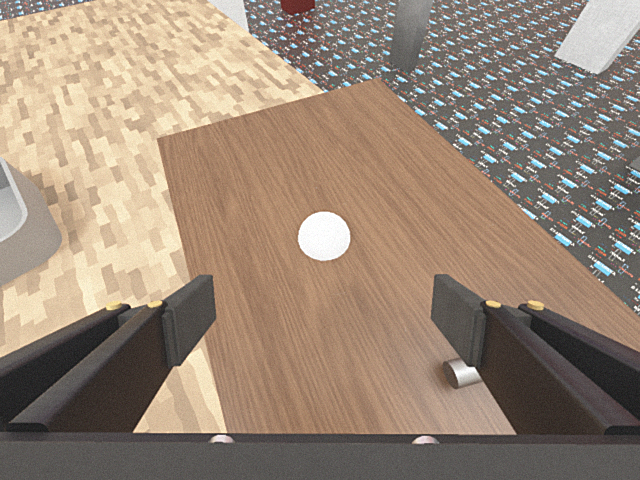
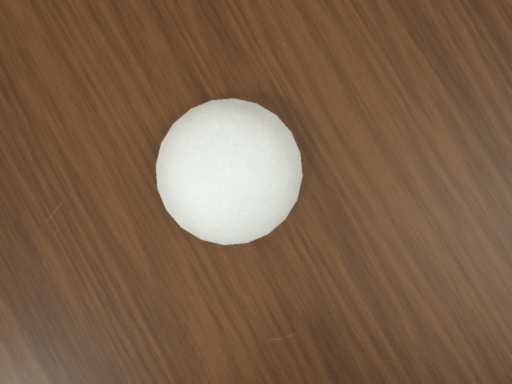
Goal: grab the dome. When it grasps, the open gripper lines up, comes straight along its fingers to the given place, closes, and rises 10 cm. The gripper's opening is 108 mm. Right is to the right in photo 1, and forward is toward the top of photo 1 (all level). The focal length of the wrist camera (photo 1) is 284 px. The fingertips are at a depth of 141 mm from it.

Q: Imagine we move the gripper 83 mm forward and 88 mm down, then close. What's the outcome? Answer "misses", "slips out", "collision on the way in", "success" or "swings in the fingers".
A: misses

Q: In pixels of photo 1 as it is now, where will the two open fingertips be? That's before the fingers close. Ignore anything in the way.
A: [264, 246] and [382, 246]
